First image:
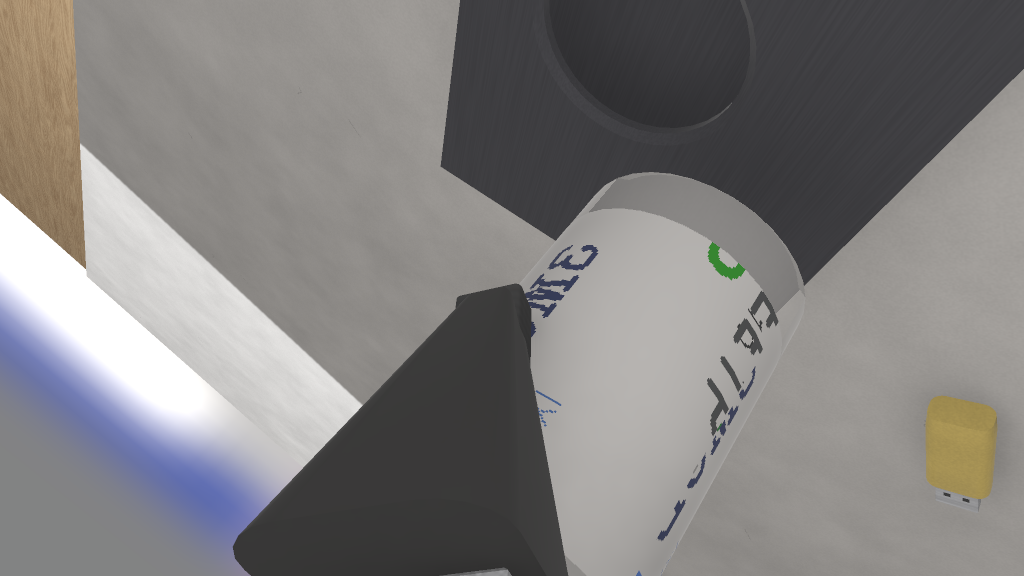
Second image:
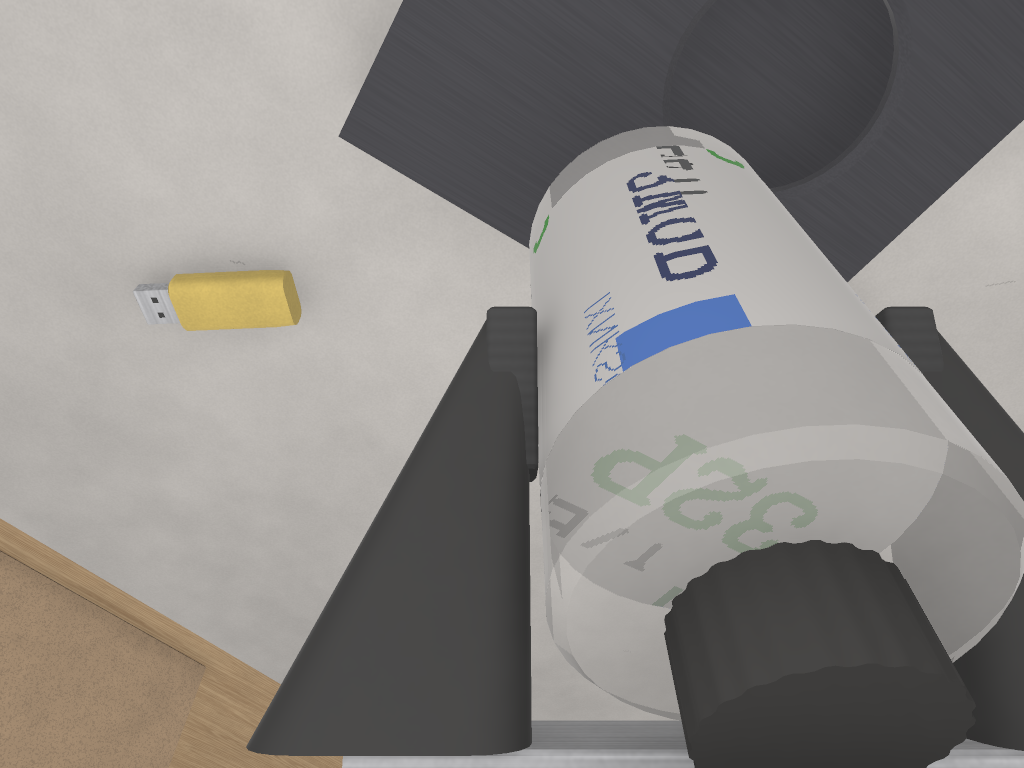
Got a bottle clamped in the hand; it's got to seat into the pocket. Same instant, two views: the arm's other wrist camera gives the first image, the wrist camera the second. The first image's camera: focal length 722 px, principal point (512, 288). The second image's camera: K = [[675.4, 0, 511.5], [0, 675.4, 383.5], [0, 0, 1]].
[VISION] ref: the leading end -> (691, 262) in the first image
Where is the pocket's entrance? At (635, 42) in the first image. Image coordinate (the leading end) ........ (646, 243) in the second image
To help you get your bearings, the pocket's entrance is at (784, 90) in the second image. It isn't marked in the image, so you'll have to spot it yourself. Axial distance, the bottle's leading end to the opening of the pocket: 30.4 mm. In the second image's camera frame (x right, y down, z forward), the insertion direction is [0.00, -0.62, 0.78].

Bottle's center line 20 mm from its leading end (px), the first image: (643, 330)
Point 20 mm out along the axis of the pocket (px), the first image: (589, 92)
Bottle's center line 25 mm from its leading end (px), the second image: (668, 306)
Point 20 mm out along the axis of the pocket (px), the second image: (816, 119)
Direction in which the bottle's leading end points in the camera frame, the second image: [0.00, -0.60, 0.80]
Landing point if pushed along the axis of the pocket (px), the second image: (626, 185)
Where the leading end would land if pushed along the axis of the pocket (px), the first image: (748, 173)
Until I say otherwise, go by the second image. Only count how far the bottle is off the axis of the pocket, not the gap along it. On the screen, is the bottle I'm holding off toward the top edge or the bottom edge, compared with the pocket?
bottom
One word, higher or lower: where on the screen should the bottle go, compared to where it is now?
higher
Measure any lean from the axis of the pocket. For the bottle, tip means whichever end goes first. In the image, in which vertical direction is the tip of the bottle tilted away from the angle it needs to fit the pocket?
Down
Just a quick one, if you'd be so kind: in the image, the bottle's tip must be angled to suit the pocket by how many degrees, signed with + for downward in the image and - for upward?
-1.6°
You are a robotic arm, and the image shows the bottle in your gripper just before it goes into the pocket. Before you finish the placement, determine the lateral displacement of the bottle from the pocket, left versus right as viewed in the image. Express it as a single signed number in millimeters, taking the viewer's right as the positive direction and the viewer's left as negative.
-32.3 mm
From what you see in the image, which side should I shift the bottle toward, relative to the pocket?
The right
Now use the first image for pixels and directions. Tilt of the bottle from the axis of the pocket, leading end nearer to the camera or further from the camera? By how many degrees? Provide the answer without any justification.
1.0 degrees nearer
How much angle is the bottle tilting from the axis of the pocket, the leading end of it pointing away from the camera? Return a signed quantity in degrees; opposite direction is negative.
-1.0
